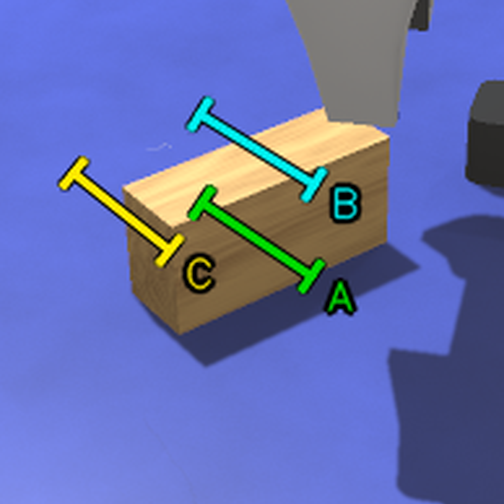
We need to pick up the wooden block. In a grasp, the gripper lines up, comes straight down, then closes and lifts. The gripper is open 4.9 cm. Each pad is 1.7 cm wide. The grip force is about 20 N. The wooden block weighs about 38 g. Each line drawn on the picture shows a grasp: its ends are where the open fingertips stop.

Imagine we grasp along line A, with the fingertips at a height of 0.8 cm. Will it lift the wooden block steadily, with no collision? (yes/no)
yes
